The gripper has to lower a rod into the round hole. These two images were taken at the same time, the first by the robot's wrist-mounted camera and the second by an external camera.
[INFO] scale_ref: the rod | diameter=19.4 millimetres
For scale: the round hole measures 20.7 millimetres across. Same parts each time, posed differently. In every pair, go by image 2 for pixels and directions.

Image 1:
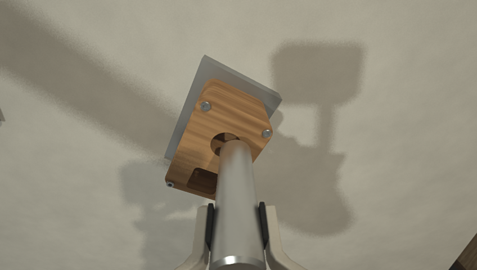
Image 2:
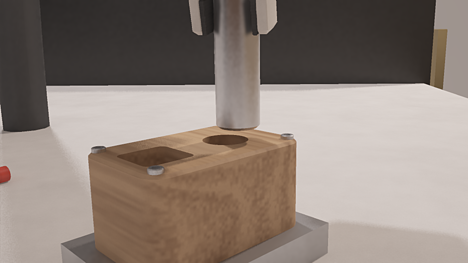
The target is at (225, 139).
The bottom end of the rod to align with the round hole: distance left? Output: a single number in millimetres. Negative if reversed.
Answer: 6
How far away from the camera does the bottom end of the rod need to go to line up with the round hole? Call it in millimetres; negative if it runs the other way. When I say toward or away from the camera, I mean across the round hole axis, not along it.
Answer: 2
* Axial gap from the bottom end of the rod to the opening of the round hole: 6 mm

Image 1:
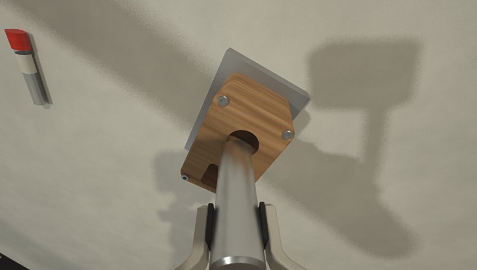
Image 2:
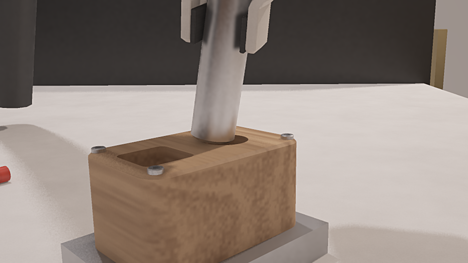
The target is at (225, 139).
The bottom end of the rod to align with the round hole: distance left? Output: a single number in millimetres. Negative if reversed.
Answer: -6
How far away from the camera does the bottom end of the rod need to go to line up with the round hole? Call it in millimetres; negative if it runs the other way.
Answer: 3
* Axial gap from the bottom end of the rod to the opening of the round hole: 2 mm

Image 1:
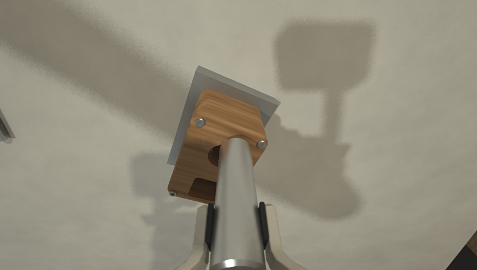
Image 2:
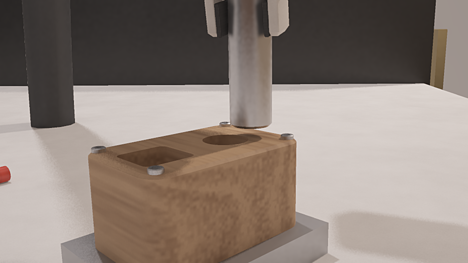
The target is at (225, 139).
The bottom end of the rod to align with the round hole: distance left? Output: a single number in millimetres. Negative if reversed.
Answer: 12
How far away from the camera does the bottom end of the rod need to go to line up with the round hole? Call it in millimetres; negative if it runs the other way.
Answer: -7
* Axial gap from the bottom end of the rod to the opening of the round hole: 5 mm
